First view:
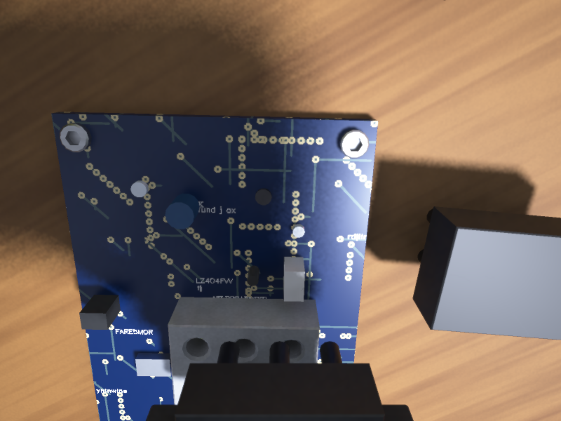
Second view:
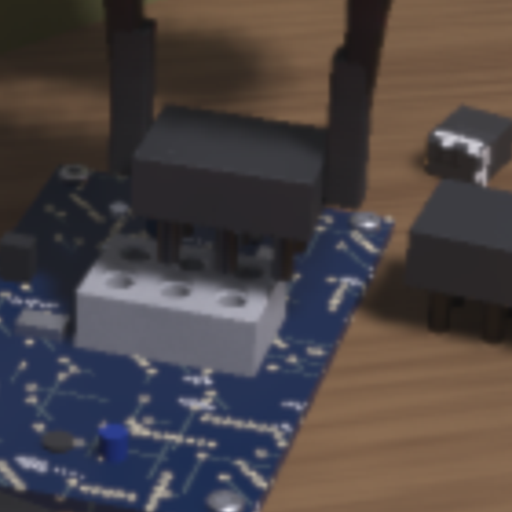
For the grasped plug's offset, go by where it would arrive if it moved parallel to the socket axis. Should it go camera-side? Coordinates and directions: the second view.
Yes.

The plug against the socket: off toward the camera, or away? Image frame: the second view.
away

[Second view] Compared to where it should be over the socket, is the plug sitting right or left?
right

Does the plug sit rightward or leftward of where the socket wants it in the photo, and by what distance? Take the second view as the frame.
Rightward, 10 mm

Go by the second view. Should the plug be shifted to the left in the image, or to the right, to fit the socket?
It should be shifted to the left.
